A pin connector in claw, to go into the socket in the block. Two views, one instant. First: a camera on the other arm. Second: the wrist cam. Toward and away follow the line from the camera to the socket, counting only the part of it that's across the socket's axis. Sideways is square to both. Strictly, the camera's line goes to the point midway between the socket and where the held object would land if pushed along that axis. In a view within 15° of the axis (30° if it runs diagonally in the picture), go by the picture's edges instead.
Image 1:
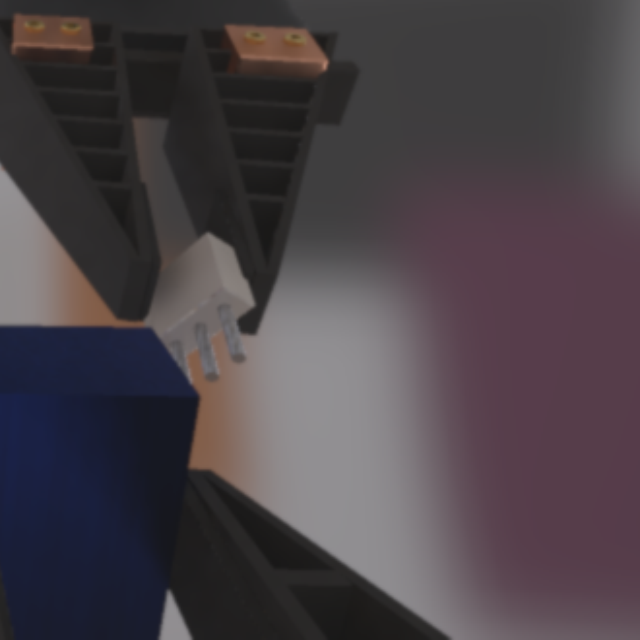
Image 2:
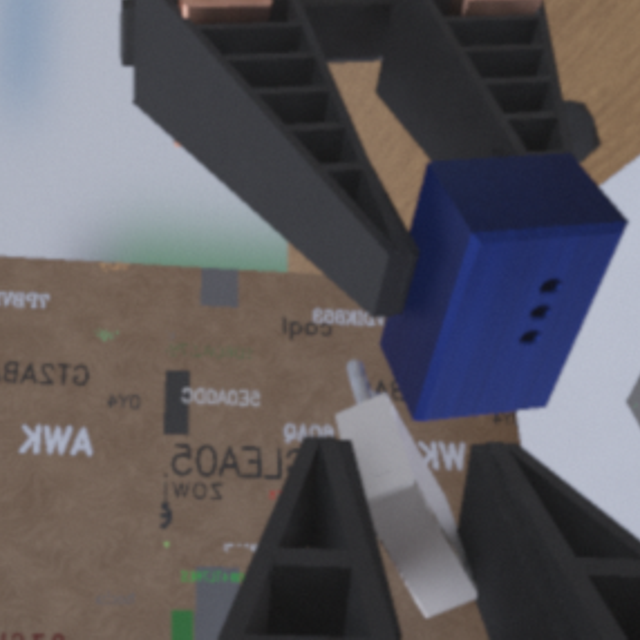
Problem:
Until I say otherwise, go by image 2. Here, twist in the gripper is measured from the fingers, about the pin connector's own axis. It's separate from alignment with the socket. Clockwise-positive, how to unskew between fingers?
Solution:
+31.0°
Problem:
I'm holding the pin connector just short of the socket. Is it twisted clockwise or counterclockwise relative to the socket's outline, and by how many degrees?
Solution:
Counterclockwise, 30.8 degrees.
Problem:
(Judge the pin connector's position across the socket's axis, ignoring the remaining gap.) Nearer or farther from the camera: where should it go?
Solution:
farther
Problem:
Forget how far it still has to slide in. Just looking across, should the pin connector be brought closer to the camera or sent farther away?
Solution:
farther away
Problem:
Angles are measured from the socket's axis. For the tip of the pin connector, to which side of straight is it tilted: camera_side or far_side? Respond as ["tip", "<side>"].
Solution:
["tip", "far_side"]
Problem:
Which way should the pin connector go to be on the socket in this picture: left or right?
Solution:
right
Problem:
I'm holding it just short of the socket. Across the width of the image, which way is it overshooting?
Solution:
To the left.
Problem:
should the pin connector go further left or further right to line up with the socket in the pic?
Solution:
further right
